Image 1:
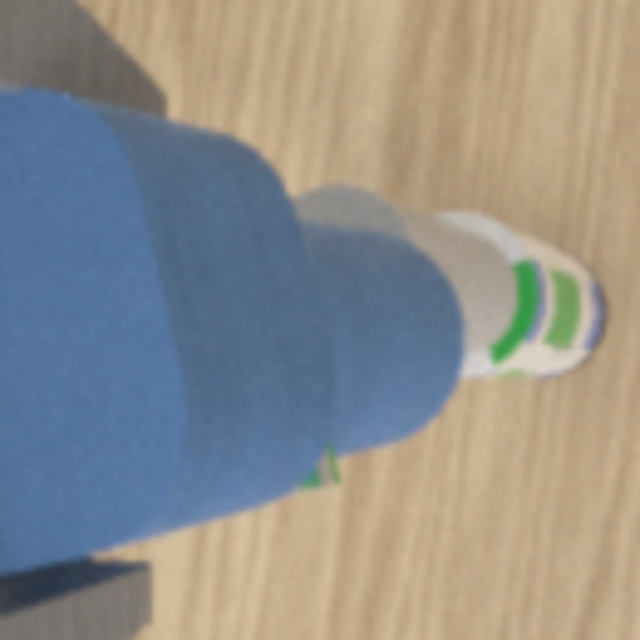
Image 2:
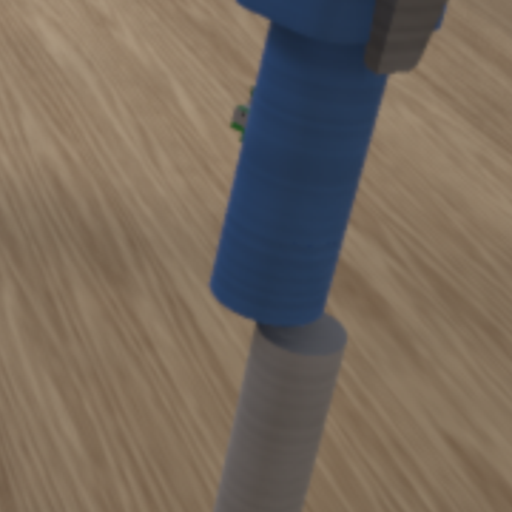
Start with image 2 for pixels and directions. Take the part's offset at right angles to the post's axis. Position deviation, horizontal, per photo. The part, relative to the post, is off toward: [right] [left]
Left
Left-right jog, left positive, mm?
-8 mm
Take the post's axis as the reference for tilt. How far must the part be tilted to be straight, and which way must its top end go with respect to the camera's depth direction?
4 degrees, top end toward the camera
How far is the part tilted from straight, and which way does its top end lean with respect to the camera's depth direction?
4 degrees, top end away from the camera
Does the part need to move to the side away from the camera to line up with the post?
No
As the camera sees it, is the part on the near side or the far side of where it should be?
the far side
